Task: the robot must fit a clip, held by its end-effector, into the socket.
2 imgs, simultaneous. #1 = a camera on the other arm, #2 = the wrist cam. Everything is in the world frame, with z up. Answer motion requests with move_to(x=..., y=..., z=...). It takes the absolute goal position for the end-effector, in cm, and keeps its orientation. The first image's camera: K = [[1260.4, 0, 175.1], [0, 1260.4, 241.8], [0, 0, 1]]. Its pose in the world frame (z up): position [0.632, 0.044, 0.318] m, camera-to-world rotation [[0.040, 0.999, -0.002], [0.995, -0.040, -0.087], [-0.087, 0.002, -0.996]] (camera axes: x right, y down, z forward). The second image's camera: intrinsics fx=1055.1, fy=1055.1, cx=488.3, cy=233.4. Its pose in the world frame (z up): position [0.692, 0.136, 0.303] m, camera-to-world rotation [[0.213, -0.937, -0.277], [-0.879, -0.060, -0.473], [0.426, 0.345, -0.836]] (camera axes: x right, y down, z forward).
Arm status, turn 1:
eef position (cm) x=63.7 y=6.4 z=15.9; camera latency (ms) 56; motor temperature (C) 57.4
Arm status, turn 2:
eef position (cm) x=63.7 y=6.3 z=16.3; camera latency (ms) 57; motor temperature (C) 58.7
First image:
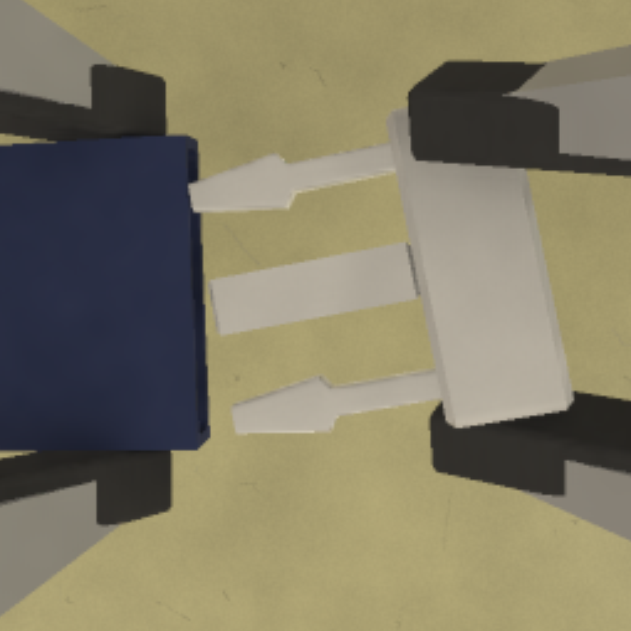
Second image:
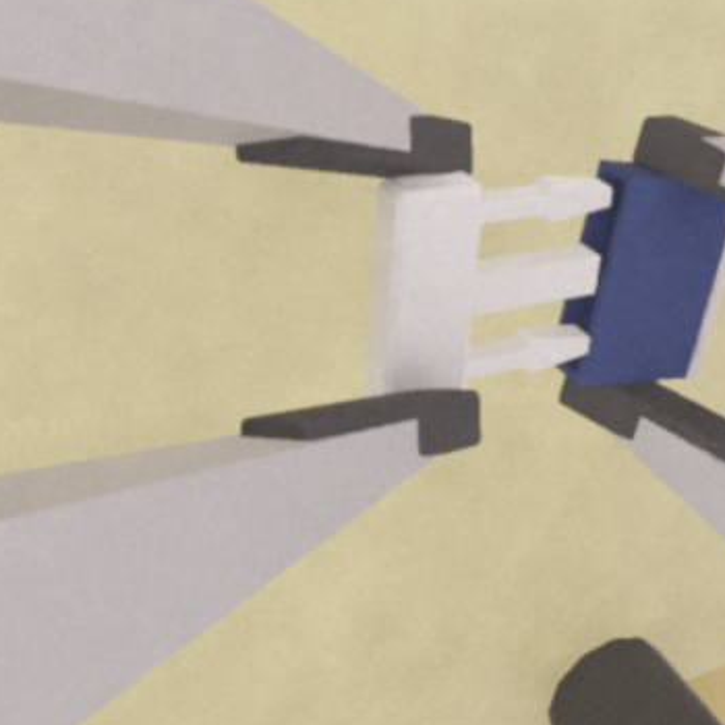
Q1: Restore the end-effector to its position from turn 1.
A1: move_to(x=63.7, y=6.4, z=15.9)
